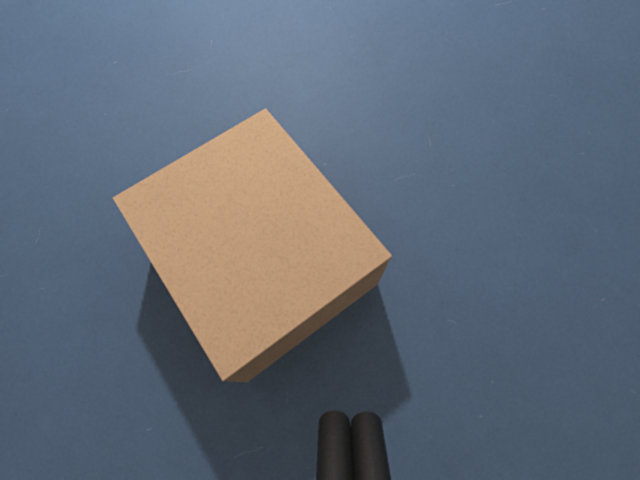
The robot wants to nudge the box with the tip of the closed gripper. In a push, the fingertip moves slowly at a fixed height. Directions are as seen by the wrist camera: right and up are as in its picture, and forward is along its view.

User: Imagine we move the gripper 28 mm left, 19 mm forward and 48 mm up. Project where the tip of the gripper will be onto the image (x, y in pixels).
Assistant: (286, 301)

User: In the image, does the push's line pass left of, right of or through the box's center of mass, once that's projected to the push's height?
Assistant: Through it

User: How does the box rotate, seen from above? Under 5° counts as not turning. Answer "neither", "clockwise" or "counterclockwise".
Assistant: neither
